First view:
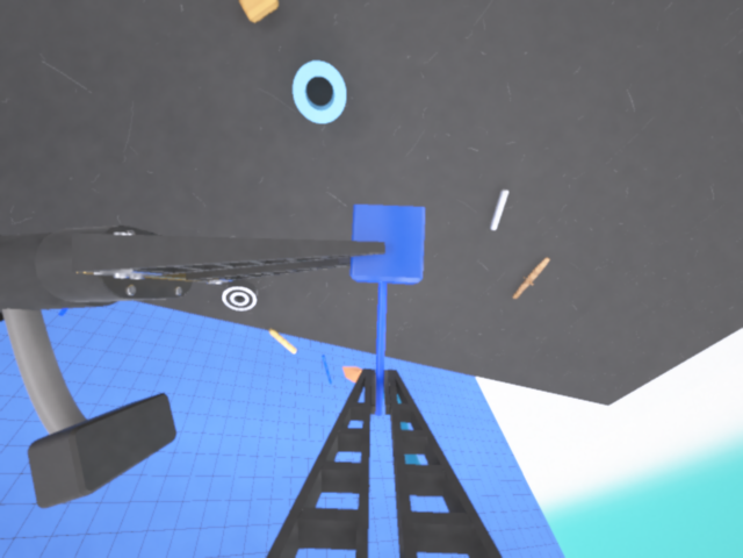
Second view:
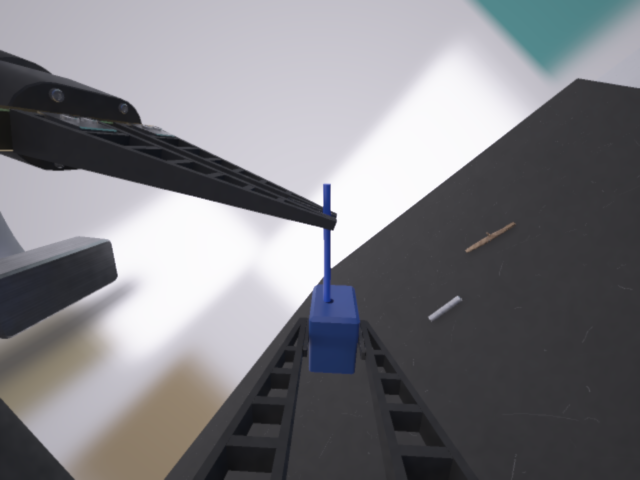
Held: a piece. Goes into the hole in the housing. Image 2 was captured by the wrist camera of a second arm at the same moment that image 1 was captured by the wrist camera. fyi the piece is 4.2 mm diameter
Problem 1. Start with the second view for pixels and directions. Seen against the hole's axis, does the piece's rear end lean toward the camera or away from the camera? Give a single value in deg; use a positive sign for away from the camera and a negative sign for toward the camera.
1
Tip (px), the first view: [382, 282]
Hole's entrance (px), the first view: [382, 281]
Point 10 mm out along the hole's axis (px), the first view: [381, 300]
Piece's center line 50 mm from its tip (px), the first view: [379, 377]
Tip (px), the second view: [327, 300]
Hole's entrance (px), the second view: [329, 300]
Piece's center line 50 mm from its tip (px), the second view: [327, 219]
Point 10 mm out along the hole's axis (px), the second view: [330, 286]
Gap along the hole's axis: 0.02 cm
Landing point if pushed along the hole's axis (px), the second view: [327, 300]
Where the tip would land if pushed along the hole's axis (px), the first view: [382, 281]
